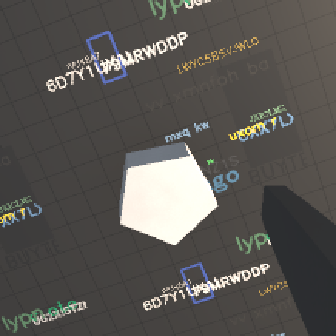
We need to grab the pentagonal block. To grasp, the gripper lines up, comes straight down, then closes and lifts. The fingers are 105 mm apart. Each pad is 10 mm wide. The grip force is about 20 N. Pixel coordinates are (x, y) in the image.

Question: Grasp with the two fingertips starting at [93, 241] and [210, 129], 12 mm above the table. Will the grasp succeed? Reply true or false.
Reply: true
